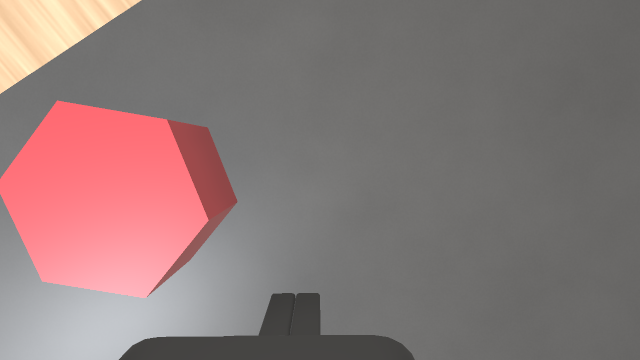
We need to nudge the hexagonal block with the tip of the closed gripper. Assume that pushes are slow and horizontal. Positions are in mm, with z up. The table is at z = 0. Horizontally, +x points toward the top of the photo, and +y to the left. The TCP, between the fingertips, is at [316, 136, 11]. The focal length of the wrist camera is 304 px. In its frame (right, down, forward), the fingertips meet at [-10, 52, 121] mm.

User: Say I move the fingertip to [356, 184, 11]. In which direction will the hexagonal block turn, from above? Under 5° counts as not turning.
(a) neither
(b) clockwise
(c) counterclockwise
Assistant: a

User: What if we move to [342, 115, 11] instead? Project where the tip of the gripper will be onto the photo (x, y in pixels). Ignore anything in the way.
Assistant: [349, 245]

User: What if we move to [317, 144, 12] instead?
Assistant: [276, 308]

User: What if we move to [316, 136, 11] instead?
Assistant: [297, 310]

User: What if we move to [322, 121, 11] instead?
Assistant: [334, 294]
